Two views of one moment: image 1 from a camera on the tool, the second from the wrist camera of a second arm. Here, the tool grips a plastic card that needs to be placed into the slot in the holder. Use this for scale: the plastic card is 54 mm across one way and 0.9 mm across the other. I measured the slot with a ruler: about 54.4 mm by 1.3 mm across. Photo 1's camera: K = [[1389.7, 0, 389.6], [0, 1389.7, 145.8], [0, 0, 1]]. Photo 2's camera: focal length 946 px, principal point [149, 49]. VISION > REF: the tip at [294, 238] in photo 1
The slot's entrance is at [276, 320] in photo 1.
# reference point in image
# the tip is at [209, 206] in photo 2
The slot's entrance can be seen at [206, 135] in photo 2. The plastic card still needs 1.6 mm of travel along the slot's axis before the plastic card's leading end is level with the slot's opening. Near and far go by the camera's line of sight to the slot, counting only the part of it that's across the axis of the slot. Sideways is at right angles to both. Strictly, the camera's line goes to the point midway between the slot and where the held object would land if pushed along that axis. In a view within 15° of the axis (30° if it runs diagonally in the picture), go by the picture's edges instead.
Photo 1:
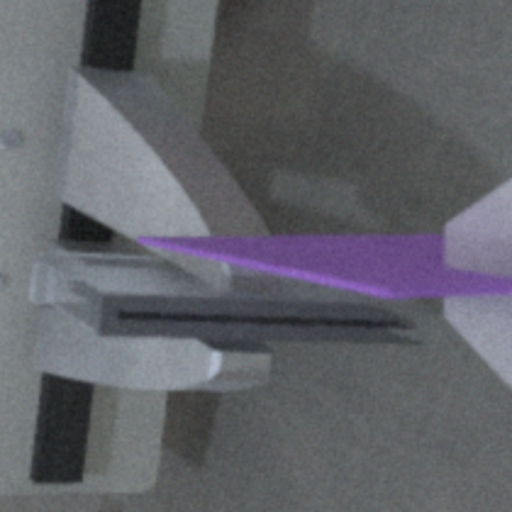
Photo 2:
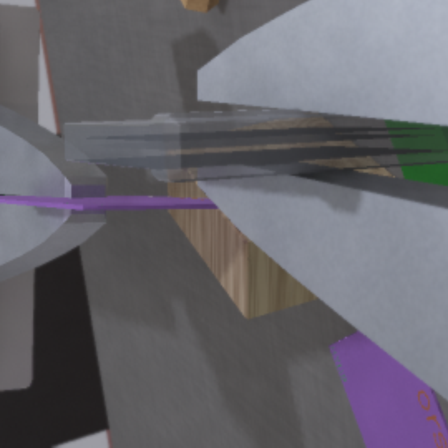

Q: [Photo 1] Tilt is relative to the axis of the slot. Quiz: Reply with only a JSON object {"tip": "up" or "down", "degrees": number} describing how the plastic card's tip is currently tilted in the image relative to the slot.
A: {"tip": "down", "degrees": 3}

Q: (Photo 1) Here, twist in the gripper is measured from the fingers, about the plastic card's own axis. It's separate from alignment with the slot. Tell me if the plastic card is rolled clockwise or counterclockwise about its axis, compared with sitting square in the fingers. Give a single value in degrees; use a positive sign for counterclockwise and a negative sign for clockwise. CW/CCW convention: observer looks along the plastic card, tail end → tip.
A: 0

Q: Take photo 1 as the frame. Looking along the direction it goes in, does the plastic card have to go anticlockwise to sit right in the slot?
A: No

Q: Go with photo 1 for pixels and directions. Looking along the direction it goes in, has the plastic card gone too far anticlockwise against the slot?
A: Yes

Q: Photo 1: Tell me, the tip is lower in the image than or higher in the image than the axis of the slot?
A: Higher

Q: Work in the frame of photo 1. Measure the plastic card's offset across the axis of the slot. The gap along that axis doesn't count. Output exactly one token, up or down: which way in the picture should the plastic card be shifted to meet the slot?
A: down
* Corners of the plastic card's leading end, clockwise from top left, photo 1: [146, 236], [429, 234], [429, 239], [145, 242]
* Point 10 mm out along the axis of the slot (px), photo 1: [300, 331]
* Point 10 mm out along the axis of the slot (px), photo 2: [182, 134]
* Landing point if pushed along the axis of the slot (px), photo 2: [213, 207]
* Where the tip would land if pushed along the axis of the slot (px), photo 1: [290, 237]
